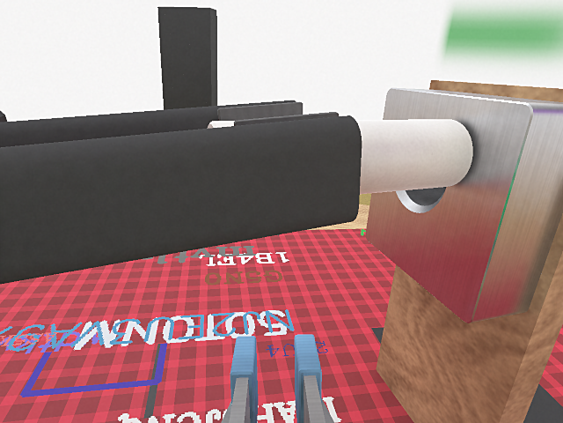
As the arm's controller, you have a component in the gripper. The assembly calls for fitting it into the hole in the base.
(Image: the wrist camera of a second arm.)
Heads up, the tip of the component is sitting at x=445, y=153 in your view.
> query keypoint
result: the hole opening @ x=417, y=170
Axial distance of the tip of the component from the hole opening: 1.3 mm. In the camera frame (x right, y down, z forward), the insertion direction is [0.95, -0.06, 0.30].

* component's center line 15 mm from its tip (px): x=398, y=155
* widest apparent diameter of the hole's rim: 72 px
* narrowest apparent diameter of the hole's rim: 47 px
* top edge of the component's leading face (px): x=445, y=119
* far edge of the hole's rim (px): x=396, y=170
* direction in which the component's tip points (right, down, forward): [0.94, -0.09, 0.34]
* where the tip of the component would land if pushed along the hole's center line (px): x=449, y=153
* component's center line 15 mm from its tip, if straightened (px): x=396, y=154

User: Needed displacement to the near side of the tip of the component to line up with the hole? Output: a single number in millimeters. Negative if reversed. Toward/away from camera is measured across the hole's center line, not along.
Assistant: -13

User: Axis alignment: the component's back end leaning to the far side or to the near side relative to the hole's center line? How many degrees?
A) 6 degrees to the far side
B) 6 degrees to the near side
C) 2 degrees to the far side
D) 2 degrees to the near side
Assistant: D

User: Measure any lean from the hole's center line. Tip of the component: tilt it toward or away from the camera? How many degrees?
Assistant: Toward, 2°
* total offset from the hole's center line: 13 mm
